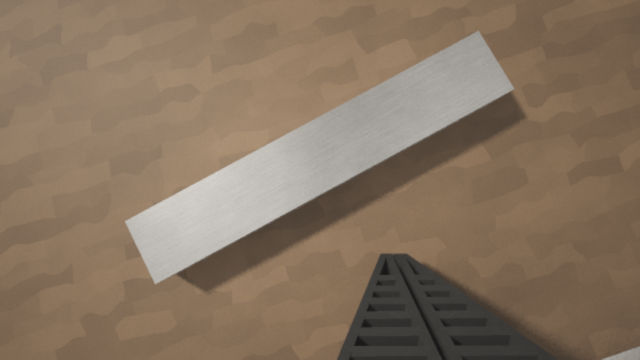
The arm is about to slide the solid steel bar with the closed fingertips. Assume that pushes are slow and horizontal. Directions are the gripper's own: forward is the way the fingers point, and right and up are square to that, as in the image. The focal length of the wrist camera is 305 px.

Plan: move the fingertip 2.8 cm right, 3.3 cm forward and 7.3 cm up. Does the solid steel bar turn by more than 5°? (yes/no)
yes

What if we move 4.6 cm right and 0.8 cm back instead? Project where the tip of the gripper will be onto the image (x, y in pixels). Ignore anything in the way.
[511, 280]
